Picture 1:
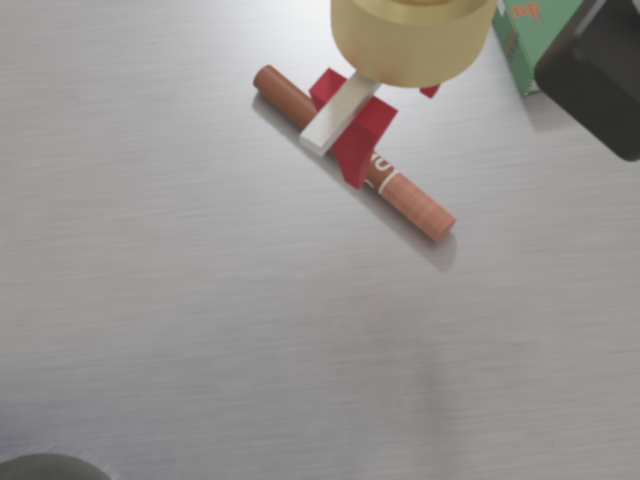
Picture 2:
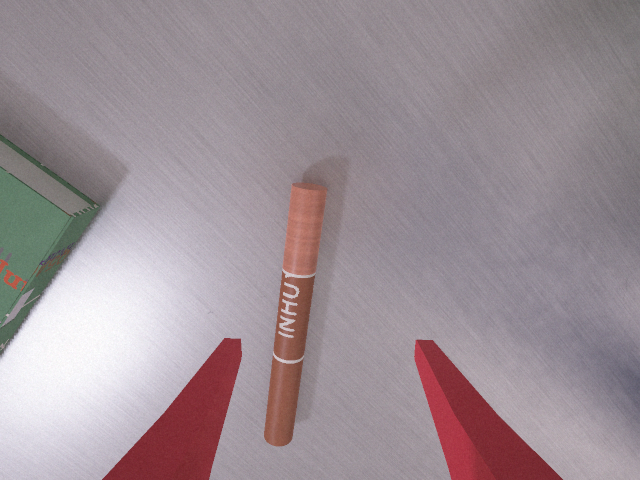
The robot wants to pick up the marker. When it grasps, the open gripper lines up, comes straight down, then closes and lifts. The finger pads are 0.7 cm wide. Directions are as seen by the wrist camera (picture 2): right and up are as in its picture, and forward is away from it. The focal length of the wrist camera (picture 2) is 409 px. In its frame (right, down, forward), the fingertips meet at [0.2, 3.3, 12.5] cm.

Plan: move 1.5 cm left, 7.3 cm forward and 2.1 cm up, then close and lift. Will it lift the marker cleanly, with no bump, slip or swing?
Yes.

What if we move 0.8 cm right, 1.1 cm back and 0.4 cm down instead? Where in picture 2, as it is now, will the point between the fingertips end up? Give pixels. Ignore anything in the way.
[357, 373]

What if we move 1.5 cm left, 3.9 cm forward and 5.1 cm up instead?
[287, 193]

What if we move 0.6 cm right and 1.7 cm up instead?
[347, 293]

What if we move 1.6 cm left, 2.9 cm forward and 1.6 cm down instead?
[283, 370]

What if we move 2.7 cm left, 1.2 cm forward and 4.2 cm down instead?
[245, 464]
